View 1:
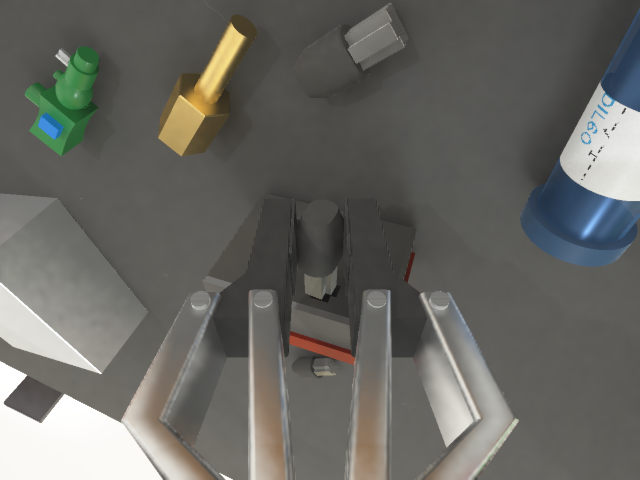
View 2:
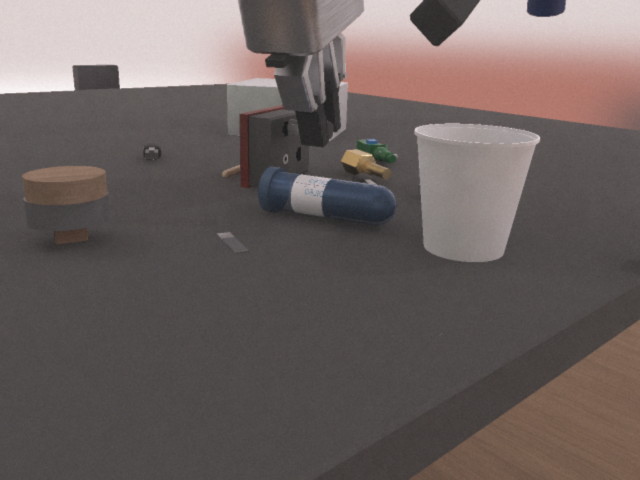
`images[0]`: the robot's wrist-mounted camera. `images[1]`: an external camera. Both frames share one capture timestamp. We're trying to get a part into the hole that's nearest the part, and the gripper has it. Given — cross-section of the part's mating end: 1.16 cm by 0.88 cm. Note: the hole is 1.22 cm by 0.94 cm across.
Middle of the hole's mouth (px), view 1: (324, 287)
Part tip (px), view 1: (320, 285)
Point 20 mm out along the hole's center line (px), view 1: (324, 252)
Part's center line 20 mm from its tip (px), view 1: (320, 249)
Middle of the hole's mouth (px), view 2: (286, 128)
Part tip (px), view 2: (290, 126)
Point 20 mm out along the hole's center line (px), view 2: (307, 131)
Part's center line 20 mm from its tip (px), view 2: (312, 129)
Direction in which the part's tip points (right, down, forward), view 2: [-0.90, -0.17, 0.39]
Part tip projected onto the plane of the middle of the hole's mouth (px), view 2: (286, 126)
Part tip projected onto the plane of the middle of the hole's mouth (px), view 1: (320, 290)
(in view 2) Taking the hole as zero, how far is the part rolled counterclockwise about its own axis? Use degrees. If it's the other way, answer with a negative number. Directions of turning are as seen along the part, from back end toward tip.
-6
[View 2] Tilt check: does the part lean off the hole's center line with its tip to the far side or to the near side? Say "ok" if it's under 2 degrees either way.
ok
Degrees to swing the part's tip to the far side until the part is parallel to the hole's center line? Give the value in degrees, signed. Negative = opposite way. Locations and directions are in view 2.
0
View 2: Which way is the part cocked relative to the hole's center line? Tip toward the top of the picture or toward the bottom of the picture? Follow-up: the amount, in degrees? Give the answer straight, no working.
0 degrees
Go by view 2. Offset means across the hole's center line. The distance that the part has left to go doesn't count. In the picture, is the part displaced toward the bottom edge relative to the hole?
No
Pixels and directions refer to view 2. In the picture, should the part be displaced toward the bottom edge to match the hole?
Yes
